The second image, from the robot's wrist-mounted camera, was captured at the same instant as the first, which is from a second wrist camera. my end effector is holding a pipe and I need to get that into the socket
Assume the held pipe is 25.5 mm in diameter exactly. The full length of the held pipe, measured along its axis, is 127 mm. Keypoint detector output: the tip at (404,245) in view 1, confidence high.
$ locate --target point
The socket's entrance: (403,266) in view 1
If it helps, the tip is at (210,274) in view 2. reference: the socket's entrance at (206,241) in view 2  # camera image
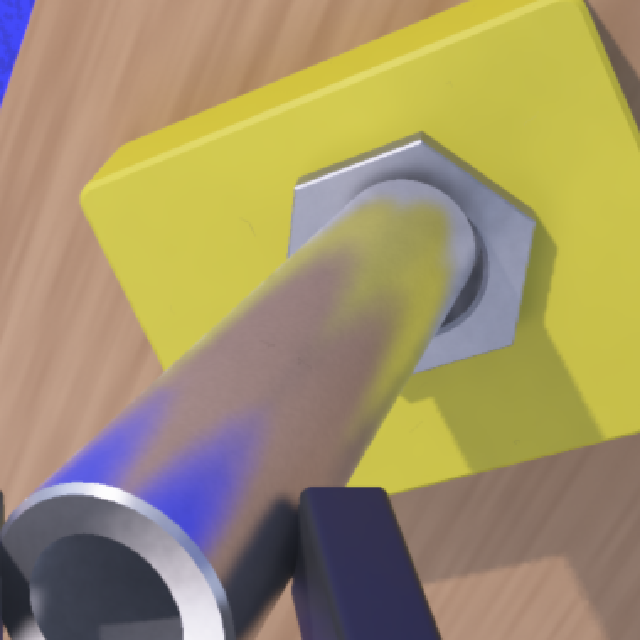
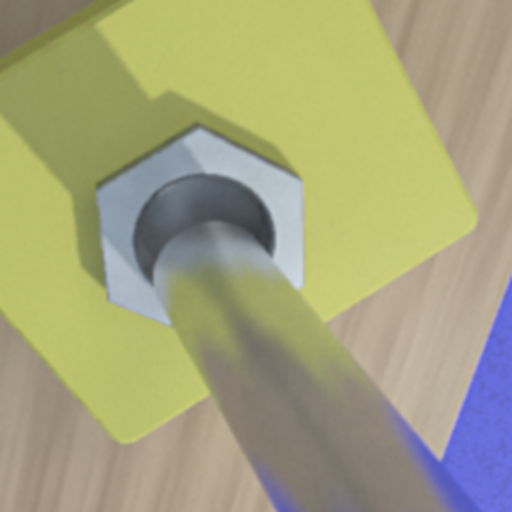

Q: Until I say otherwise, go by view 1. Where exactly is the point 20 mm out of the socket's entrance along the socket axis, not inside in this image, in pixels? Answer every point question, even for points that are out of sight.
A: (397,310)
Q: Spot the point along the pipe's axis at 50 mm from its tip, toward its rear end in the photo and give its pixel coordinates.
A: (331,335)
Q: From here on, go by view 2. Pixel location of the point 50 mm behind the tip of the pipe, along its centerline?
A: (289,389)
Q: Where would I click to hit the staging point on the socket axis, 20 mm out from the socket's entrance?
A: (215,274)
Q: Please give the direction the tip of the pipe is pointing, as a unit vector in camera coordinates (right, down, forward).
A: [-0.46, -0.45, 0.77]
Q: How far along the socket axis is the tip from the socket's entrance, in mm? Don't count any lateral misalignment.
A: 4.6 mm
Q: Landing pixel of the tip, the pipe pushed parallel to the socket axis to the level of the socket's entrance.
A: (208,267)
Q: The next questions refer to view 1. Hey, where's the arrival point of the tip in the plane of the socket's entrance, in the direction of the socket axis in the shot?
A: (406,236)
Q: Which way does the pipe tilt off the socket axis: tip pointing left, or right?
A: right
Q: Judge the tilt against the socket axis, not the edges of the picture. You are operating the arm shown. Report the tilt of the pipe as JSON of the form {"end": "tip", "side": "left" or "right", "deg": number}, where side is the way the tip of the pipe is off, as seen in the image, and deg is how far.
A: {"end": "tip", "side": "right", "deg": 10}
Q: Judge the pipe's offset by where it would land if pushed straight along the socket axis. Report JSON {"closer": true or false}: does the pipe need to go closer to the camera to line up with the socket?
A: {"closer": false}
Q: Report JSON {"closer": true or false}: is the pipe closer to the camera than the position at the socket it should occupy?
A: {"closer": true}
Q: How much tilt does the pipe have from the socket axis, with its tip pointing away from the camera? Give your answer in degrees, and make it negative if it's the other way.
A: 5
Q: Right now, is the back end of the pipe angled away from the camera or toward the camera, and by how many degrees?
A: Toward the camera, 5 degrees
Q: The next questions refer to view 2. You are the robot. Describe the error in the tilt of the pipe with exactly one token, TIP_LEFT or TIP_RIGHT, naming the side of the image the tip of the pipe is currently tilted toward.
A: TIP_LEFT
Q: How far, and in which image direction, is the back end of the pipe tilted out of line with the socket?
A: 9° to the right
